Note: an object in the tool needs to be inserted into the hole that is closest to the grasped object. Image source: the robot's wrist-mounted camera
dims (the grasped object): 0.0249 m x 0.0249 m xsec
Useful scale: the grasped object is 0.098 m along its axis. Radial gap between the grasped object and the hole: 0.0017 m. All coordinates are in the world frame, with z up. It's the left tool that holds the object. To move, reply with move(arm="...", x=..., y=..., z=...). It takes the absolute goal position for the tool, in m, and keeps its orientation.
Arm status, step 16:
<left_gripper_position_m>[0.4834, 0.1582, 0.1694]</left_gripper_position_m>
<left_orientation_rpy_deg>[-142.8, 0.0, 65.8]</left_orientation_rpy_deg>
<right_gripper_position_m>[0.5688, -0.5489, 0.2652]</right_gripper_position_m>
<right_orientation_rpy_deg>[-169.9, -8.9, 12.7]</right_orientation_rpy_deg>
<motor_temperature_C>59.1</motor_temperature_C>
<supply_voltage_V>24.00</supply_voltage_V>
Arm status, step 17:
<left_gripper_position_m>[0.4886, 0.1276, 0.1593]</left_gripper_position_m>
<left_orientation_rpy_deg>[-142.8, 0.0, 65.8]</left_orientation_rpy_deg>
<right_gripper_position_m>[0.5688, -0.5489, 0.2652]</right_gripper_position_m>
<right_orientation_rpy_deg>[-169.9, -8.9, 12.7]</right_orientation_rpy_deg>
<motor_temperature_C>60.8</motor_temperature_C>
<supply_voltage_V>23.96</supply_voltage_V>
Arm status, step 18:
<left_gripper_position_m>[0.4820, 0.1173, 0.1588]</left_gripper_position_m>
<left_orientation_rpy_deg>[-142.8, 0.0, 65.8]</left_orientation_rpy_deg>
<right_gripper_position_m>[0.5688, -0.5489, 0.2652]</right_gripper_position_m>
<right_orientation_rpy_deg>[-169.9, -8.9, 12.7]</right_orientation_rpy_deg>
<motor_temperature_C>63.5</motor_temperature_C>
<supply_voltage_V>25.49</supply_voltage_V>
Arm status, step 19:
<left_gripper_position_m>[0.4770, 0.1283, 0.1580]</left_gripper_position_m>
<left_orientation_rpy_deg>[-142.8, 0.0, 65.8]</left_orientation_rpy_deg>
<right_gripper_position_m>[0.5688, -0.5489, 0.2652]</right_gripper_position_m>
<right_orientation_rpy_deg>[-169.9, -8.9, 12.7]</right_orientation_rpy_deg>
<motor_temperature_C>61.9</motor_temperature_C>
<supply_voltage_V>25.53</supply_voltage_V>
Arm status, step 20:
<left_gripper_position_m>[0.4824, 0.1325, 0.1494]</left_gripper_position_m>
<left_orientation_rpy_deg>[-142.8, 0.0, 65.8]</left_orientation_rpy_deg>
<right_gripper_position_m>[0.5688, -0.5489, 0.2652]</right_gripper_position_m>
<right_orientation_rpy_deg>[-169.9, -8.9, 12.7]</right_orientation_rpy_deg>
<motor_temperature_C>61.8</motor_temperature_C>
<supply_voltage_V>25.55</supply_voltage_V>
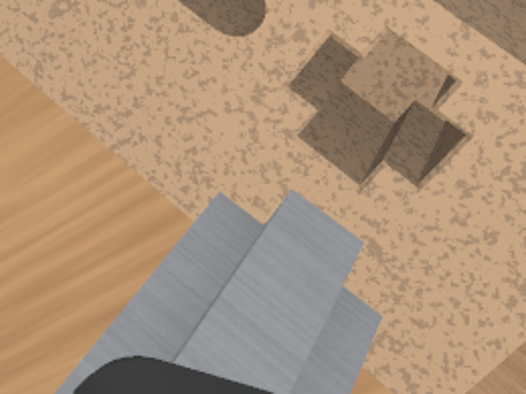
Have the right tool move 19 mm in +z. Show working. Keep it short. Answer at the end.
Now at [0.5688, -0.5489, 0.2652]
Move by [0.0000, 0.0000, 0.0190]
x: 0.5688 + 0.0000 = 0.5688
y: -0.5489 + 0.0000 = -0.5489
z: 0.2652 + 0.0190 = 0.2842
Answer: move(arm="right", x=0.5688, y=-0.5489, z=0.2842)

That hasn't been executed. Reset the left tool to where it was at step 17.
move(arm="left", x=0.4886, y=0.1276, z=0.1593)
